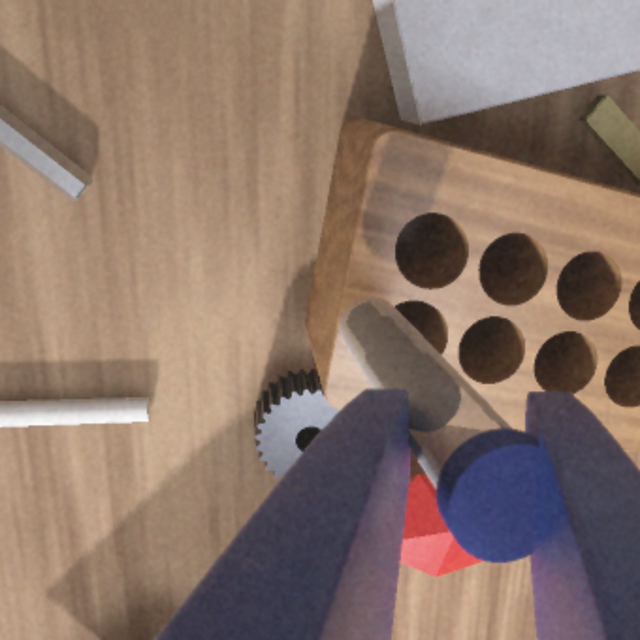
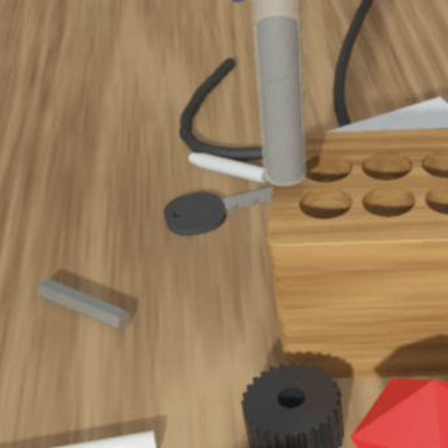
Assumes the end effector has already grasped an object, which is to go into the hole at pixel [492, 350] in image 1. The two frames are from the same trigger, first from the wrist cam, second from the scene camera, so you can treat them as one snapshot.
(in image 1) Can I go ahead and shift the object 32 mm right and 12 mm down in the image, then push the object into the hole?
Not yet. Swing the object's tail end 3 degrees left, pivoting on its leading end. Then make that move, and slide it straight in.
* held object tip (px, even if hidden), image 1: (369, 326)
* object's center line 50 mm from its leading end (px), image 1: (424, 395)
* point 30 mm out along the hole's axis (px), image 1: (528, 390)
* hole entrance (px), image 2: (388, 200)
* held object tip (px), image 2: (285, 176)
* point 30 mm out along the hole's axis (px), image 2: (387, 122)
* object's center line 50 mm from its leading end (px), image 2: (277, 31)
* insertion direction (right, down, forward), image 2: [0.04, 0.72, 0.69]
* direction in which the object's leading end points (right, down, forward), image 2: [0.00, 0.75, 0.67]
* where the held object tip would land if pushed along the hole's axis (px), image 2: (288, 199)
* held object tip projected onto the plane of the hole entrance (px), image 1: (364, 315)
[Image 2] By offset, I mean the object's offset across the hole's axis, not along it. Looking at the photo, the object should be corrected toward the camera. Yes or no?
Yes
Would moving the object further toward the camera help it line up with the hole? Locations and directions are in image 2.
Yes
